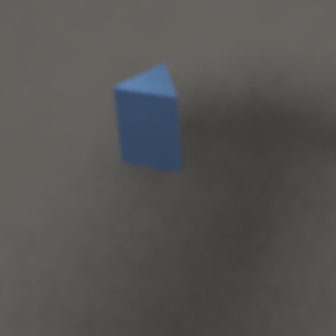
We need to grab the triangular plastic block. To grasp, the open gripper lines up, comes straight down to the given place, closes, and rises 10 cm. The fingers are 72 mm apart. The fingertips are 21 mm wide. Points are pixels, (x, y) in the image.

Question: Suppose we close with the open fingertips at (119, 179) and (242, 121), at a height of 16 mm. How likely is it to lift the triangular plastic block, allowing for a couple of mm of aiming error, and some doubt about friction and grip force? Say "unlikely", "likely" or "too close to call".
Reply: too close to call
